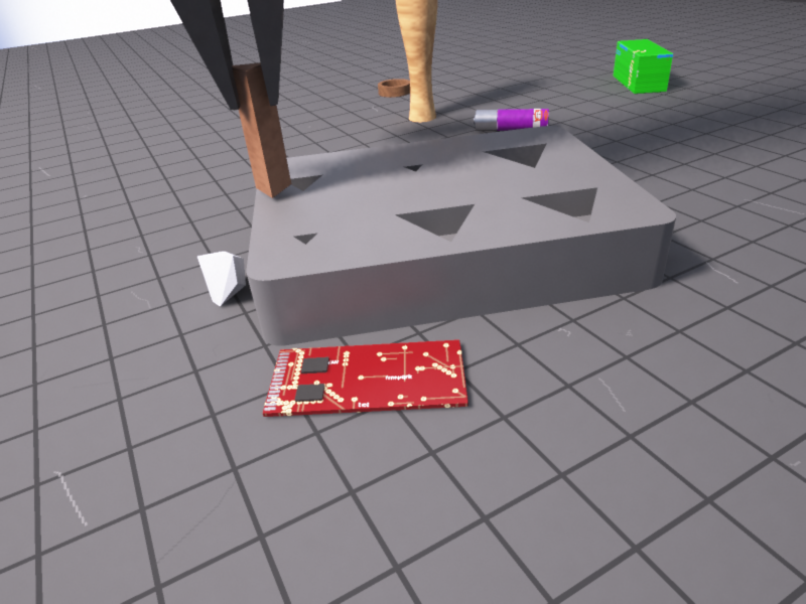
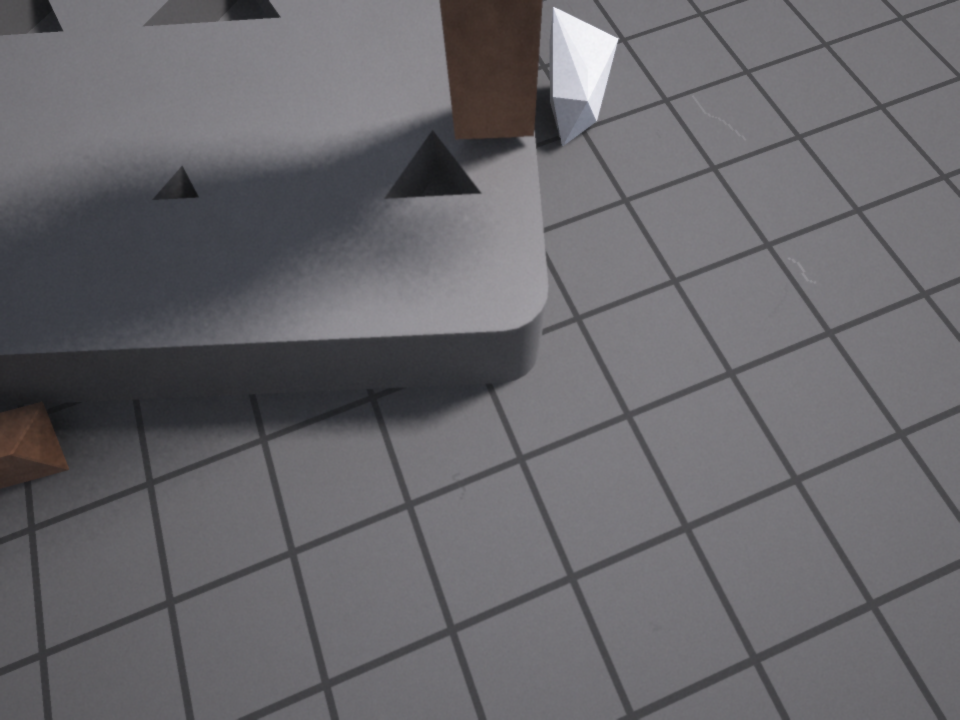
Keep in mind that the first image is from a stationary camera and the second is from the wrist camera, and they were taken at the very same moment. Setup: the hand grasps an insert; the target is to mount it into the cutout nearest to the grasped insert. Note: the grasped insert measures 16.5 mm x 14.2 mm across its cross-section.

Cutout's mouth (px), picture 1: [302, 181]
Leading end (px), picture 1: [273, 190]
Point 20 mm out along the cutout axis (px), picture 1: [295, 140]
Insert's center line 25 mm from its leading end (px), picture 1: [262, 137]
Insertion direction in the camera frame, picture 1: [0.07, 0.83, 0.56]
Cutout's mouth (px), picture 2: [432, 173]
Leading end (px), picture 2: [494, 121]
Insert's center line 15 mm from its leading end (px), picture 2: [492, 60]
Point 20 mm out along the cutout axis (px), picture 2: [418, 96]
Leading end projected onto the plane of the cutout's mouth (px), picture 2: [494, 128]
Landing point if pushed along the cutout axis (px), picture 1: [274, 194]
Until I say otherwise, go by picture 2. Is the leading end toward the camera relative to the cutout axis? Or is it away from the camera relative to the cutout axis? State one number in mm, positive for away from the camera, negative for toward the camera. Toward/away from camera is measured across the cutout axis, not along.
10.4
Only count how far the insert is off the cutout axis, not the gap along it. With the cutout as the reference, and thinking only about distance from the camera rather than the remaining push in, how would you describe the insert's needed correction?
Closer to the camera
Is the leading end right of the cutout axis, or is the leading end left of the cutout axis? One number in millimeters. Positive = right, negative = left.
13.9
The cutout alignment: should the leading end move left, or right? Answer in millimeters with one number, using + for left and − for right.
13.9
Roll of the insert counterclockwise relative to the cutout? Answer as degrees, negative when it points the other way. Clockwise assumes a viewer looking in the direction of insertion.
-1
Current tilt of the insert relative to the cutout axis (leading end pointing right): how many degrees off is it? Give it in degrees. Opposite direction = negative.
0
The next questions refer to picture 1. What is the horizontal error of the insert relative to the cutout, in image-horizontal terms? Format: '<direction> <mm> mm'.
left 14.1 mm
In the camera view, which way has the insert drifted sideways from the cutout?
To the left
